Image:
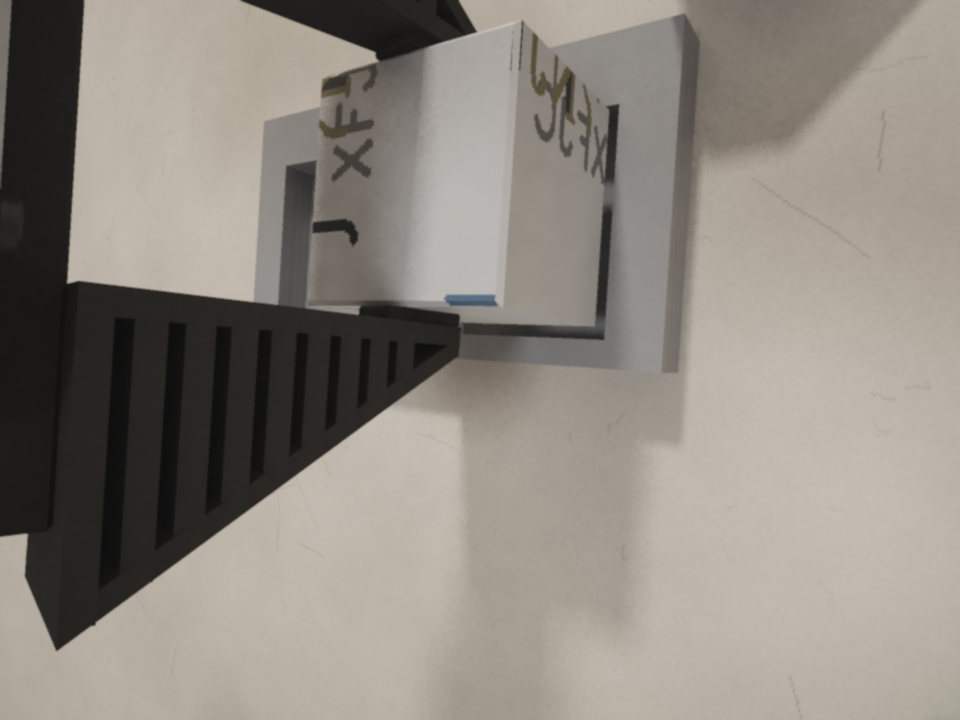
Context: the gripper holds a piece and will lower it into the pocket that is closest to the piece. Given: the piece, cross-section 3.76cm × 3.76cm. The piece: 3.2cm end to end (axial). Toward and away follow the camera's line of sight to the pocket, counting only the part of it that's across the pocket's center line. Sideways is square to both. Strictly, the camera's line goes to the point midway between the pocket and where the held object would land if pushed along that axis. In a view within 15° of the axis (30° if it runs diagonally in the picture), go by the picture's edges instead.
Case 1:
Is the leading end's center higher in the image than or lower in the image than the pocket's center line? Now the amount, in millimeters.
0.6 mm higher
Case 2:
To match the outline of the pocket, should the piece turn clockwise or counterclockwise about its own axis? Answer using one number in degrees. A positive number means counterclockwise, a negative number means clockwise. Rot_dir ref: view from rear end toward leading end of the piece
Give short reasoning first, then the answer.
Across its leading end, its midline runs from (504, 320) to (517, 132)
Matched to the pocket, that would run from (504, 320) to (517, 132)
So it's rolled about 0°
=> 0
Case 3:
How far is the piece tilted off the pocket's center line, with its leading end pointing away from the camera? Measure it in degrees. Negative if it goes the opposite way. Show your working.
If it were straight, the piece would be seen about 34° from end-on
It's seen about 33° from end-on
Its rear end leans 34 - 33 = 1° toward the camera, so its leading end points away from the camera
=> 1
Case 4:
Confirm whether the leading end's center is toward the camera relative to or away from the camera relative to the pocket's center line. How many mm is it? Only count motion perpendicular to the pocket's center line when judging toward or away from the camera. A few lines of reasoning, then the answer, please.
Leading end at (510, 226), pocket at (510, 229)
Gap along the axis ≈ 1.6 mm
Pushed straight in, it lands at (515, 228)
Its miss has a component of 3.8 px toward the camera
Scale that way ≈ 4.3 px/mm
Offset = 3.8 / 4.3 = 0.9 mm
=> 0.9 mm toward
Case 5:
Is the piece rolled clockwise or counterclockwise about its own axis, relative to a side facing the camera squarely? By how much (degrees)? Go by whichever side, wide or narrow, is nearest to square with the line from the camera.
23 degrees counterclockwise
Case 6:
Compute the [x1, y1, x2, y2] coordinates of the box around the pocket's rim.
[421, 103, 619, 339]
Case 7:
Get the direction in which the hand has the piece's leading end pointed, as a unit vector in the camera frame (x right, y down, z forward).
[0.55, 0.03, 0.84]
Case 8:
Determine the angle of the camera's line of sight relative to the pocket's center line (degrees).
33
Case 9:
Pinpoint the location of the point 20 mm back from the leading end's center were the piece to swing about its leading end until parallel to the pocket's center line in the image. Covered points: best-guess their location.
(448, 200)
